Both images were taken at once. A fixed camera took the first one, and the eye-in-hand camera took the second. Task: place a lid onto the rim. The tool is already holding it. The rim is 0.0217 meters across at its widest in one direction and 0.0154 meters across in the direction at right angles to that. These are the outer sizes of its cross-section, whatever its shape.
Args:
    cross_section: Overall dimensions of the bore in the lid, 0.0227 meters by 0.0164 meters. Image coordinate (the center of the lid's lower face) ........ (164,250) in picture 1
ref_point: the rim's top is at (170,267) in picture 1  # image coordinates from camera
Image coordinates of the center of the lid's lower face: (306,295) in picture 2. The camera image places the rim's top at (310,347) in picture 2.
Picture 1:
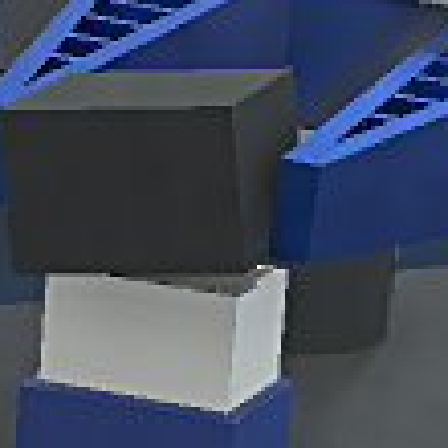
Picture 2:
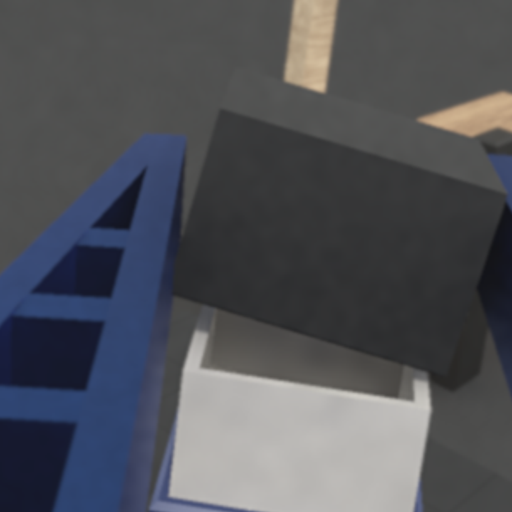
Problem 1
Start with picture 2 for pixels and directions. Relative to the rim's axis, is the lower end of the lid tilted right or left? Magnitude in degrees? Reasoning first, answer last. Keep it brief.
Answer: Lower end at (306,295)
10 mm back along its center line: (336,199)
If it were straight, that would be at (319,198)
The difference has a component of 16.6 px right
At about 10.59 px/mm, that's 16.6 / 10.59 = 1.6 mm
Its tail end leans asin(1.6 / 10) = 9° that way, so its lower end points left
So: 9 deg left
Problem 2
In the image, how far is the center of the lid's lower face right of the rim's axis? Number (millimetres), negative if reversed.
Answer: -1.0
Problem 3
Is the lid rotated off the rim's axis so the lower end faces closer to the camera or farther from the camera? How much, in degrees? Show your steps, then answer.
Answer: Lower end at (306,295)
10 mm back along its center line: (336,199)
If it were straight, that would be at (319,198)
The difference has a component of 3.4 px farther from the camera
At about 3.89 px/mm, that's 3.4 / 3.89 = 0.9 mm
Its tail end leans asin(0.9 / 10) = 5° that way, so its lower end points closer to the camera
So: 5 deg closer
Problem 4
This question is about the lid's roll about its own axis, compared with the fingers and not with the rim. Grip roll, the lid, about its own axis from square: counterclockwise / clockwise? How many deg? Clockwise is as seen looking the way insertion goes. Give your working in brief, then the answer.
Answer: Across its lower end, its midline runs from (178,256) to (435,334)
Square in the fingers, that would run from (177,259) to (433,330)
So it's rolled about 4° clockwise
So: 4 deg clockwise
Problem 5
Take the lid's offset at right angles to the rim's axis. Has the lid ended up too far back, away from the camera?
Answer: Yes
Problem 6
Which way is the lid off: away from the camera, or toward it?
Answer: away
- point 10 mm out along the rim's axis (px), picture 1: (177,178)
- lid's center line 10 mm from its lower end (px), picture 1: (154,159)
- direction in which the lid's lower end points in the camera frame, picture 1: [0.06, 0.97, 0.22]
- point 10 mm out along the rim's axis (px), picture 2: (324,248)
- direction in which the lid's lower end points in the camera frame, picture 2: [-0.28, 0.95, 0.16]
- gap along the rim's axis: 2.9 mm
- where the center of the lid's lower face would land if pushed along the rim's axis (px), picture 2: (302,323)
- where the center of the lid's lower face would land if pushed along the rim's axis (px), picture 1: (162,277)
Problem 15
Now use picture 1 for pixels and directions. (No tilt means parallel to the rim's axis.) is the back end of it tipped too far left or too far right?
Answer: left
